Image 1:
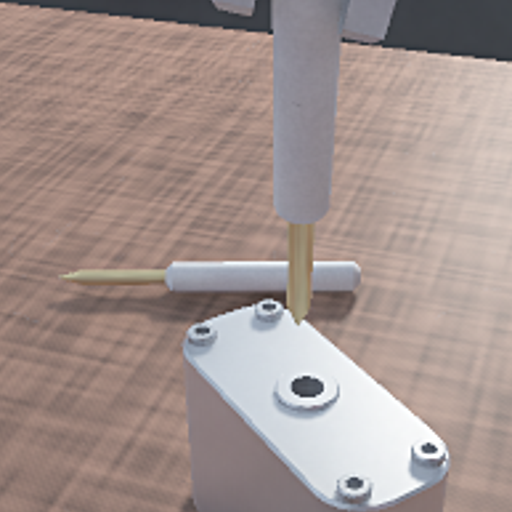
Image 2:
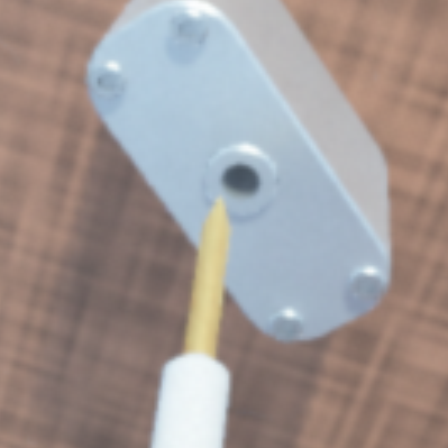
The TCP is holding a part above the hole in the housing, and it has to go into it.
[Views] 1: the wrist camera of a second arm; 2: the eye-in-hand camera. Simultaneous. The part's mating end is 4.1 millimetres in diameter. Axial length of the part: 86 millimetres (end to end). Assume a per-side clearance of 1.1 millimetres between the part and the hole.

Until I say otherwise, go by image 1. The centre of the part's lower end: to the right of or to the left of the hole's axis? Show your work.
Tip at (298,324), hole at (307,386)
Gap along the axis ≈ 12.1 mm
Pushed straight in, it lands at (297,378)
Its miss has a component of 9.9 px to the left
Scale that way ≈ 5.42 px/mm
Offset = 9.9 / 5.42 = 1.8 mm
Answer: Left
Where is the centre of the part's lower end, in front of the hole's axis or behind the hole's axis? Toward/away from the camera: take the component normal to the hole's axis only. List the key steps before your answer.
Image 1: tip at (298,324), hole at (307,386)
Image 2: tip at (220,198), hole at (240,182)
Let g be the gap along the axis, d the offset away from image 1's camera, and s the offset to the right in image 1
s ≈ -1.8 mm
In image 1 it looks 11.0 mm out along the axis: 0.79 g + 0.62 d = 11.0
In image 2 it looks 3.1 mm out along the axis: 0.41 g - 0.89 d - 0.2 s = 3.1
Solving: g = 12.0 mm, d = 2.5 mm
Answer: Behind
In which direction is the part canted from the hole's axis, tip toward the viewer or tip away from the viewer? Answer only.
Away
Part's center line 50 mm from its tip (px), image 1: (304,115)
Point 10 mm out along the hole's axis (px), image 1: (308,342)
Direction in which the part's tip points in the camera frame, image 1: [-0.01, 0.54, 0.84]
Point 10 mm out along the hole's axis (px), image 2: (234,208)
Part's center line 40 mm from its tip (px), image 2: (189,426)
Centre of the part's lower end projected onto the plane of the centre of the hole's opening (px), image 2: (229,167)
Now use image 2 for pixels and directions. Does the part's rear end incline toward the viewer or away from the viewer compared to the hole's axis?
Away
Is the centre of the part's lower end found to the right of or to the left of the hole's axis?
Left
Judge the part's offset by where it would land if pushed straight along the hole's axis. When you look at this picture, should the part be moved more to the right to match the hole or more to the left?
right
